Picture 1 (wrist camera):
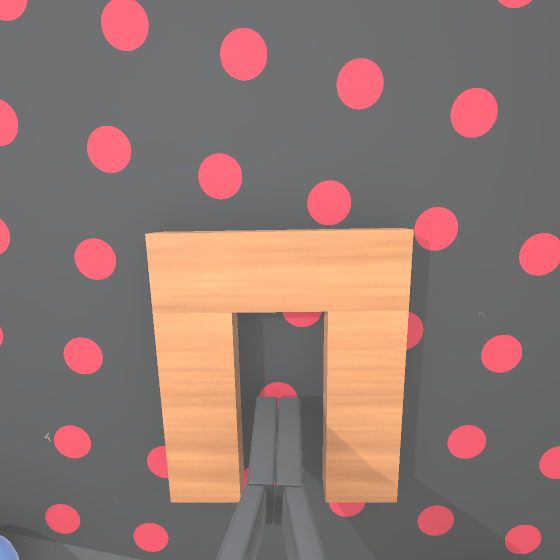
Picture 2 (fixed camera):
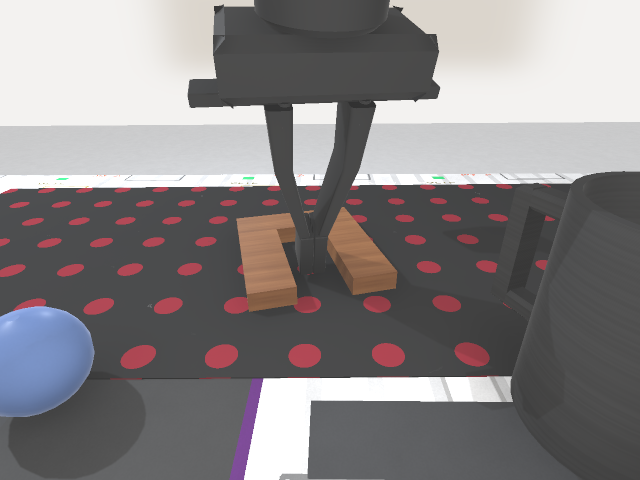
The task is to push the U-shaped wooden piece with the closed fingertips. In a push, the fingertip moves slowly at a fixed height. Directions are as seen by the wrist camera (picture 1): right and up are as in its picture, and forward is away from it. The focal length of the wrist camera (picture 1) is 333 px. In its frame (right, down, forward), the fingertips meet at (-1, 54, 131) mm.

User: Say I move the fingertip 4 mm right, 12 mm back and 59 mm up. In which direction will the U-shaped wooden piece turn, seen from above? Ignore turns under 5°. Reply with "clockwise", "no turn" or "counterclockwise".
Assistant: no turn

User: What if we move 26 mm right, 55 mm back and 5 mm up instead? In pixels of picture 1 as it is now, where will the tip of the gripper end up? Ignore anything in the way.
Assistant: (392, 495)
